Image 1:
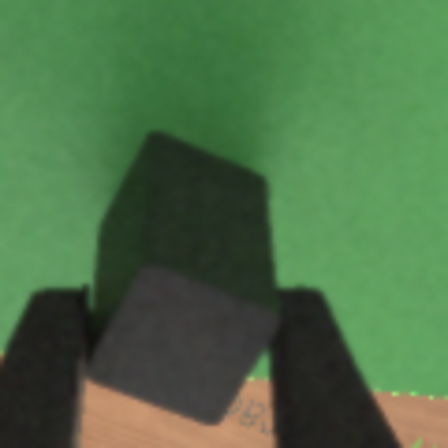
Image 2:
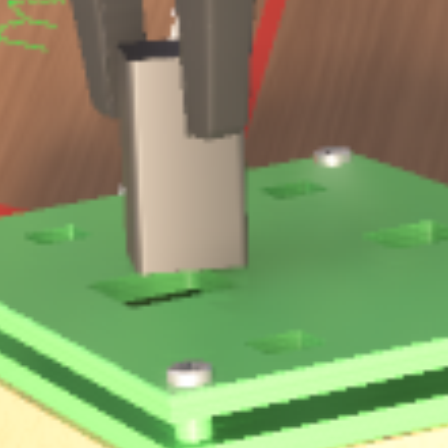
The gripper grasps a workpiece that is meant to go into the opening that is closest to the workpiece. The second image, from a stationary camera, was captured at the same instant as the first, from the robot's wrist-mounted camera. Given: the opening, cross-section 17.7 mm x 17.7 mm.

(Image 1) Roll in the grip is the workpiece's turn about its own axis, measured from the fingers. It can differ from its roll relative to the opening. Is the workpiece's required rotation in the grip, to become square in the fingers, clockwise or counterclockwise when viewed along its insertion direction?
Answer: Counterclockwise
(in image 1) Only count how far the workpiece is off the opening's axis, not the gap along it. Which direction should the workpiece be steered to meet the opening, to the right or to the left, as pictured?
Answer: It should be steered to the right.
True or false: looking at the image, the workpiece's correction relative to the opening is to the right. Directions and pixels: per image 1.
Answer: True
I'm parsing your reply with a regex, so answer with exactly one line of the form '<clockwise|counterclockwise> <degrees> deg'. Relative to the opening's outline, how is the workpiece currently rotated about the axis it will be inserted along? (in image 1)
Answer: clockwise 17.4 deg
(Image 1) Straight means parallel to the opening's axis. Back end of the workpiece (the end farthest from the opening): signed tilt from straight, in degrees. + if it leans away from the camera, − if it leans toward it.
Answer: -2.4°
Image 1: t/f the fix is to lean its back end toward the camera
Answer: false
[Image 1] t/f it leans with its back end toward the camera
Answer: true
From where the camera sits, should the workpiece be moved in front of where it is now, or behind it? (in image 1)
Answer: behind
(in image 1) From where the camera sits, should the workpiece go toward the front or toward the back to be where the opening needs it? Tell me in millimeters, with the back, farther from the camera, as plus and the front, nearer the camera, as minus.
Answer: +5.4 mm
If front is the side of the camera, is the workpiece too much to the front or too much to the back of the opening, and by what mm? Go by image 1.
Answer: Too much to the front, 5.4 mm.
